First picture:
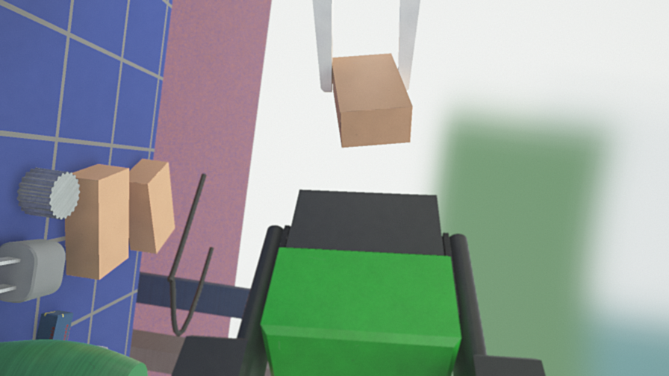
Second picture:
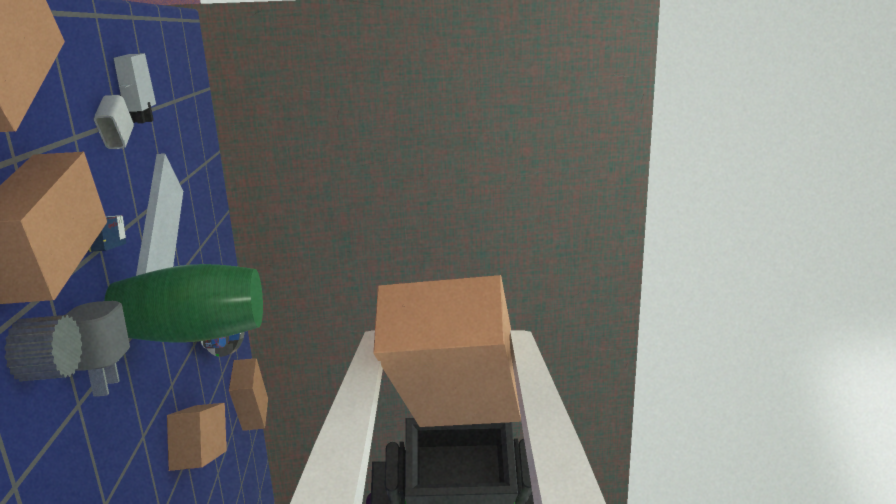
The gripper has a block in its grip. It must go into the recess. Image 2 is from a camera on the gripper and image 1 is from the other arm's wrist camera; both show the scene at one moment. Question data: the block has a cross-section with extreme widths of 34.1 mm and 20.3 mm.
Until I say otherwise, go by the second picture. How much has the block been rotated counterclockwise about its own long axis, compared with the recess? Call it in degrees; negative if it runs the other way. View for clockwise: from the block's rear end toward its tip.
-1
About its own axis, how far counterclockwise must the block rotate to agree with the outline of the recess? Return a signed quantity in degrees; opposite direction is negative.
1
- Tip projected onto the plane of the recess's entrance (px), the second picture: (465, 452)
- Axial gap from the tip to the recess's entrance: 68 mm
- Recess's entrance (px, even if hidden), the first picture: (366, 226)
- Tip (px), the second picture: (469, 395)
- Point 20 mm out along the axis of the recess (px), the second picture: (460, 440)
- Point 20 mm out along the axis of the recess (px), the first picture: (368, 191)
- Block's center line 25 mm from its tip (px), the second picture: (458, 366)
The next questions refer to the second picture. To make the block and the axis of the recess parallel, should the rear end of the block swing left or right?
Right
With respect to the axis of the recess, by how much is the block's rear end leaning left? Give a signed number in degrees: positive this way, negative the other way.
9
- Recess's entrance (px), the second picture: (460, 454)
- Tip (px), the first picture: (376, 128)
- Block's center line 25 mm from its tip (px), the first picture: (369, 102)
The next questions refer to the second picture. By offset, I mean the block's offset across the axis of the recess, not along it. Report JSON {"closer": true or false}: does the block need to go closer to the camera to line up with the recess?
{"closer": true}
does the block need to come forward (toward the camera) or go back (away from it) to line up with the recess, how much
forward, 1 mm
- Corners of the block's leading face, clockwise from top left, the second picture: (421, 370), (517, 364), (521, 421), (419, 427)
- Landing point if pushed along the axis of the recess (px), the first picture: (372, 228)
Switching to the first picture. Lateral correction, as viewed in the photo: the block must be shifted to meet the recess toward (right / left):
Left
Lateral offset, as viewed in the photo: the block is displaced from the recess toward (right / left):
Right
